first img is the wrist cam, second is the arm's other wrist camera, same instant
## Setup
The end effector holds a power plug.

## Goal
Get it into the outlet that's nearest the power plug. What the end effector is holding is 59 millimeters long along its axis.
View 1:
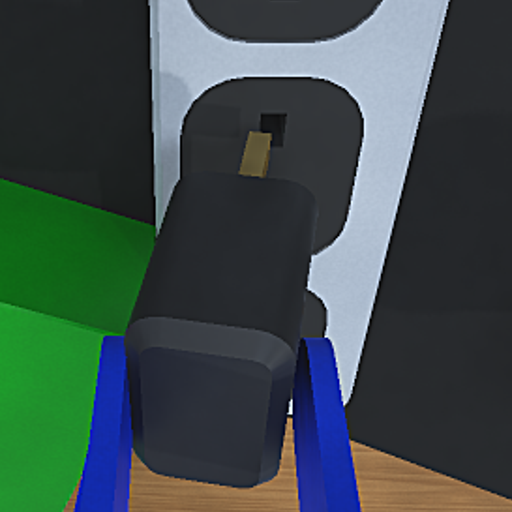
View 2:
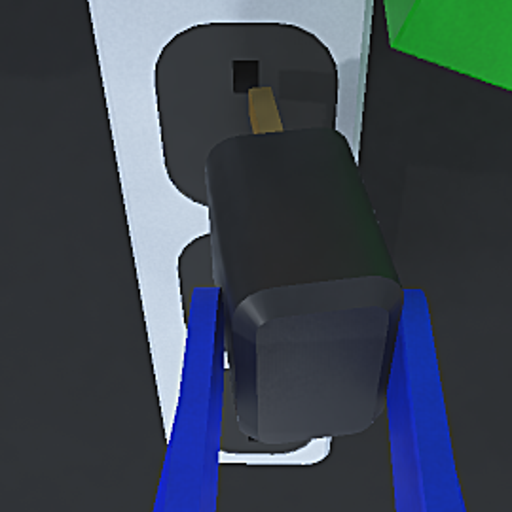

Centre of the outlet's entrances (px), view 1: (267, 178)
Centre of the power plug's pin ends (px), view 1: (255, 194)
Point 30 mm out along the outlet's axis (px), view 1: (276, 278)
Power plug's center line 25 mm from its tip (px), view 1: (236, 278)
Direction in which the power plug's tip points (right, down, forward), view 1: [0.21, -0.75, 0.63]
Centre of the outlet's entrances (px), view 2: (247, 125)
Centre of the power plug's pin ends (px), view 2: (260, 149)
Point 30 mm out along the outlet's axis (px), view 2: (241, 225)
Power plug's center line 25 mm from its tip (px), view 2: (281, 233)
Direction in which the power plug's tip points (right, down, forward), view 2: [-0.15, -0.76, 0.63]
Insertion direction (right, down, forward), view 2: [0.03, -0.77, 0.64]
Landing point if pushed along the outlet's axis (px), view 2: (261, 129)
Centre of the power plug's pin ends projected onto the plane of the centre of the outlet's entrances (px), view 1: (253, 175)
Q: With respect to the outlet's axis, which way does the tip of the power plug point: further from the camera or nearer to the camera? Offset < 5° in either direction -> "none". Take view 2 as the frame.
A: none
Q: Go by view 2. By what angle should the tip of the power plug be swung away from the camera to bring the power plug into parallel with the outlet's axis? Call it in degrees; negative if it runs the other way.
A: 0
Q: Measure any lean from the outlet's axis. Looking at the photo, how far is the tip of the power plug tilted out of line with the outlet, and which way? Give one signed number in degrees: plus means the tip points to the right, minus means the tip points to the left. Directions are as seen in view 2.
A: -10°
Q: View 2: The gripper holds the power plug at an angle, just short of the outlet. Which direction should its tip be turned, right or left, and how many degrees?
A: Right, 10 degrees
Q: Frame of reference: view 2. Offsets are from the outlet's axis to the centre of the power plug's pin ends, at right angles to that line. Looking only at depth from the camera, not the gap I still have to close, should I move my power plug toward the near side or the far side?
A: Toward the near side.
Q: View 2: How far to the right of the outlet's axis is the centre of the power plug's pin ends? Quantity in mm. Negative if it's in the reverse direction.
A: 2.9
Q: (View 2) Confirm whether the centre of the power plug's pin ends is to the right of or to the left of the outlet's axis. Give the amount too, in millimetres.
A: 2.9 mm right
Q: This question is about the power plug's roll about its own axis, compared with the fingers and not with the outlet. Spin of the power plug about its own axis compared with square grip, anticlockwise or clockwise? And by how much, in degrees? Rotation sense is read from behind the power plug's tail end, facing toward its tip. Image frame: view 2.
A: 0°
